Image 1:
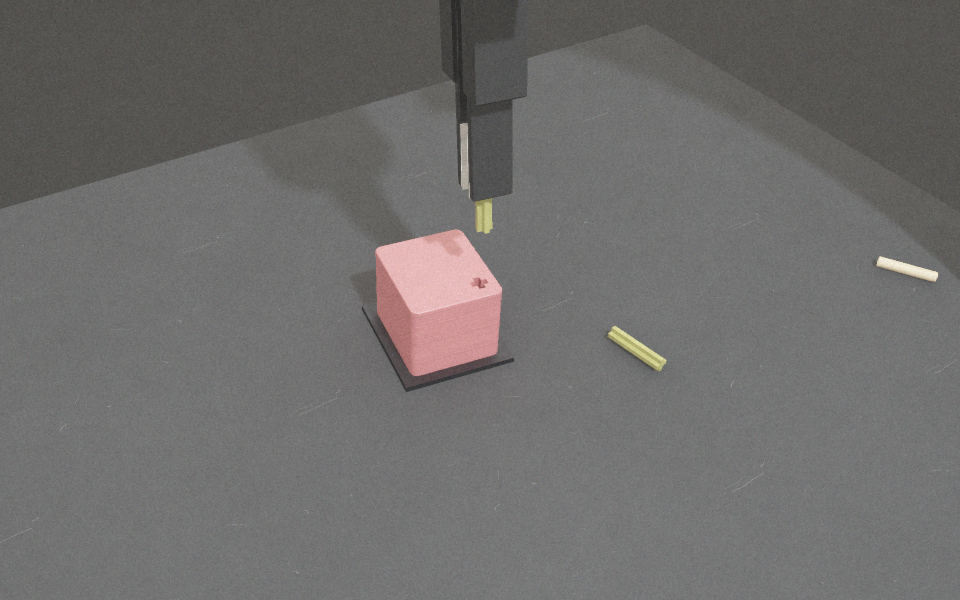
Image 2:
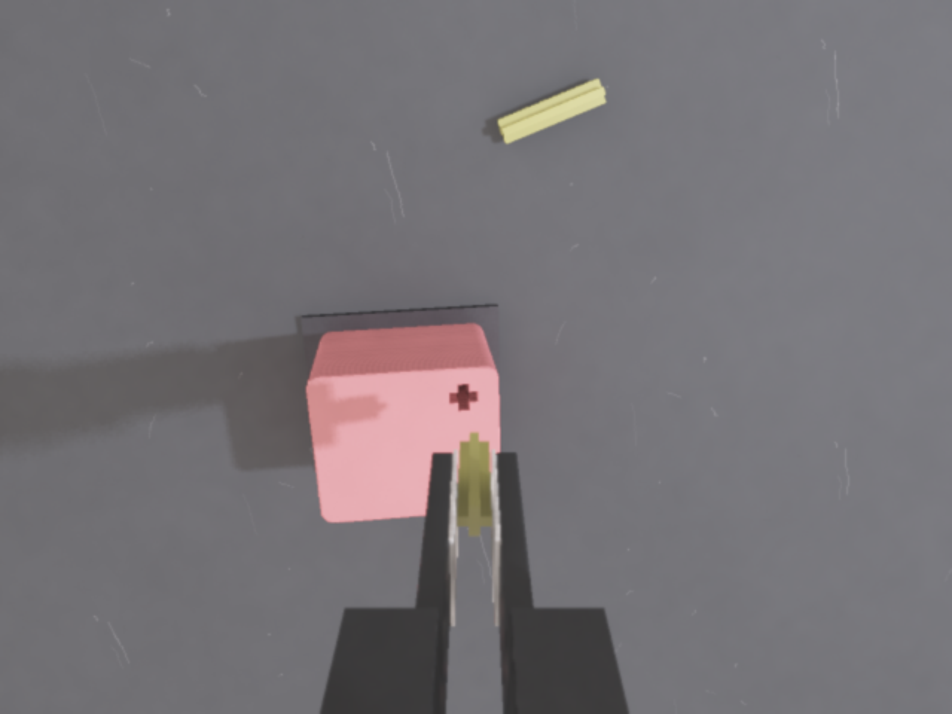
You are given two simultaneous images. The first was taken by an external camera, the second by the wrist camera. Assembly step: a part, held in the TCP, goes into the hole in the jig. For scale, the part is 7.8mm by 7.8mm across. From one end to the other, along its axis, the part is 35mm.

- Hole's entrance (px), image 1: (479, 282)
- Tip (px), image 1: (484, 229)
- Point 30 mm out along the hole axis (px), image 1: (481, 236)
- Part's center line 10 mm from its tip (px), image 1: (483, 212)
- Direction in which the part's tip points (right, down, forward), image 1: [0.02, 0.81, 0.59]
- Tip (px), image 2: (474, 445)
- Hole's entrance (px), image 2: (463, 397)
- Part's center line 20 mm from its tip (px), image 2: (474, 485)
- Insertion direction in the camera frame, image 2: [-0.10, -0.35, 0.93]
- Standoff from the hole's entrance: 0.034 m
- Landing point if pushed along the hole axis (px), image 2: (463, 394)
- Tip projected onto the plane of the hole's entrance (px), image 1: (480, 282)

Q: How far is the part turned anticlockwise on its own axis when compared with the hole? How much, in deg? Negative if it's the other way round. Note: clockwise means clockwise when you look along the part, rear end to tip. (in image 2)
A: -1.8

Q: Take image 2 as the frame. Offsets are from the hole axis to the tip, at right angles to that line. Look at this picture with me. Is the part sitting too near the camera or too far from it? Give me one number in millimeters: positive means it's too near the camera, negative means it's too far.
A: +1 mm

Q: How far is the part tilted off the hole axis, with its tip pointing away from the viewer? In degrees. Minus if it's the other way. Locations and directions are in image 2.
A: -0.5

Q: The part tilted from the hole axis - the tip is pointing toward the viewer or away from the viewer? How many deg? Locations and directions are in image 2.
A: Toward, 0.5°

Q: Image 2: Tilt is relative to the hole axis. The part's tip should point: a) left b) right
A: a
